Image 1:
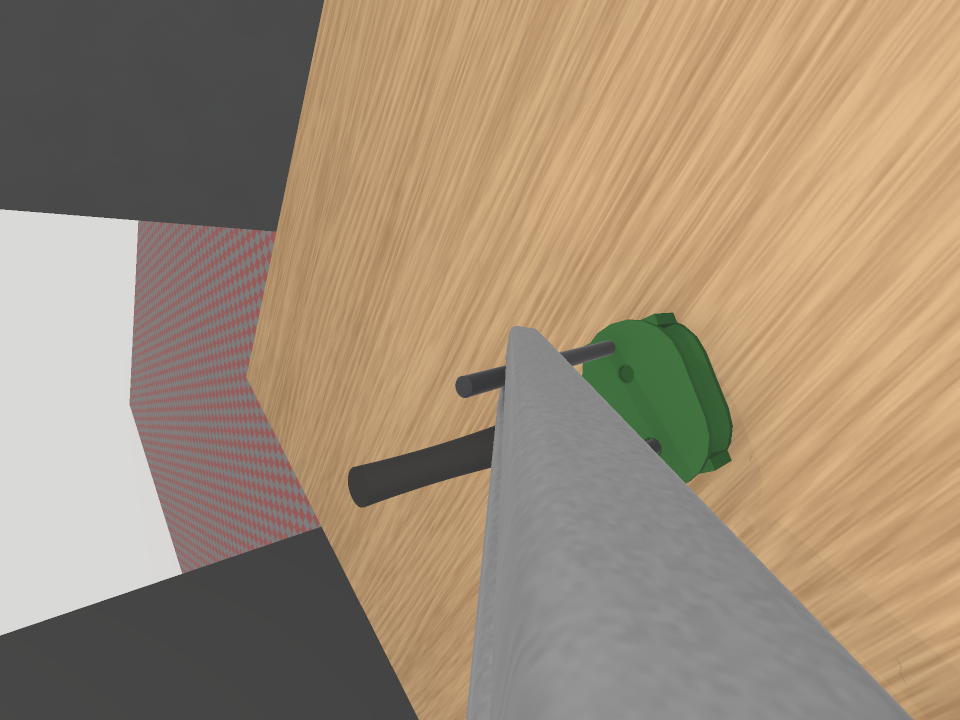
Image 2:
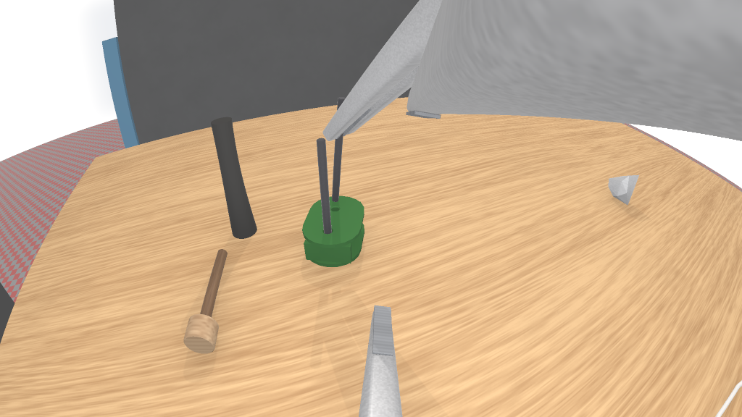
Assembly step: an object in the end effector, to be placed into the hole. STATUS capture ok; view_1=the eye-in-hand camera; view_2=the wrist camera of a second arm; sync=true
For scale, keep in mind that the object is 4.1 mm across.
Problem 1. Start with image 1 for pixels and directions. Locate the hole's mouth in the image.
(624, 374)
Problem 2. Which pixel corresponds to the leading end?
(609, 347)
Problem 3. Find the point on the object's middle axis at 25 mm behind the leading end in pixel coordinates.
(564, 359)
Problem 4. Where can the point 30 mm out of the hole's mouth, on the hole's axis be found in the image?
(555, 388)
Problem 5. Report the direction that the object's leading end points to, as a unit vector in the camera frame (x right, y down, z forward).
[0.62, -0.13, 0.77]
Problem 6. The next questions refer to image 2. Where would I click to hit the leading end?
(335, 200)
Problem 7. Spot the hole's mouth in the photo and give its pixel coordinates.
(335, 208)
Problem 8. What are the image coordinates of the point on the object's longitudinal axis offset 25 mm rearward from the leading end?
(337, 163)
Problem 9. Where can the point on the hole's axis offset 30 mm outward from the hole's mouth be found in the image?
(332, 159)
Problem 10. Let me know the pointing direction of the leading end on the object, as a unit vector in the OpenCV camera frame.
[-0.11, 0.77, 0.63]
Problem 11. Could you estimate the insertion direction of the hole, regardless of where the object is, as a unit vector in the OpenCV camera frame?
[-0.01, 0.83, 0.56]
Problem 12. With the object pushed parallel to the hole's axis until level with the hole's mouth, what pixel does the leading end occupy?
(335, 200)
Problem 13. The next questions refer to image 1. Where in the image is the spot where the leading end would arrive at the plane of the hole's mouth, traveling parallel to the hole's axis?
(609, 347)
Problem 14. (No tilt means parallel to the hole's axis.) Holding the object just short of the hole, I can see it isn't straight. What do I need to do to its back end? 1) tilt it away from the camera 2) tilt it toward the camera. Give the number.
1
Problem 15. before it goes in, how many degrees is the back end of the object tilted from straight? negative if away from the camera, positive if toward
+7°
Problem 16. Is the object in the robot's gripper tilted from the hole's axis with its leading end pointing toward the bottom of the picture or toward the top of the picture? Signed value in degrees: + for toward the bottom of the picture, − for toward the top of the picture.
-4
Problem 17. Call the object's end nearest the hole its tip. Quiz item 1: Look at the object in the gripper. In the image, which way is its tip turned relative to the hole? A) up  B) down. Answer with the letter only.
A
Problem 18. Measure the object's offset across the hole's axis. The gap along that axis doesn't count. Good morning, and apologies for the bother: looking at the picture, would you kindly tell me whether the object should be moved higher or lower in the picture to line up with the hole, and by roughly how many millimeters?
Lower, by 7.8 mm
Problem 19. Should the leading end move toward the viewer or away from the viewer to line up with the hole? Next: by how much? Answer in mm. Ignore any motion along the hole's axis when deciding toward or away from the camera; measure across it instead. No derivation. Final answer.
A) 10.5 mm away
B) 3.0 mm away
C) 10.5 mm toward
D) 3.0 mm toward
D
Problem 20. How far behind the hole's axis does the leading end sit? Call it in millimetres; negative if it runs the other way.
3.0
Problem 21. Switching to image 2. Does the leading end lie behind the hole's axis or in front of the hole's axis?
behind
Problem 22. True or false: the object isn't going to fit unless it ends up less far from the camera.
True
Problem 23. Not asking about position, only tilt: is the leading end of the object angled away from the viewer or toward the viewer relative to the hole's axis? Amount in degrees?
6° away
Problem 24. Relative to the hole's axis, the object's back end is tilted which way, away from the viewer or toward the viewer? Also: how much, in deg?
6° toward
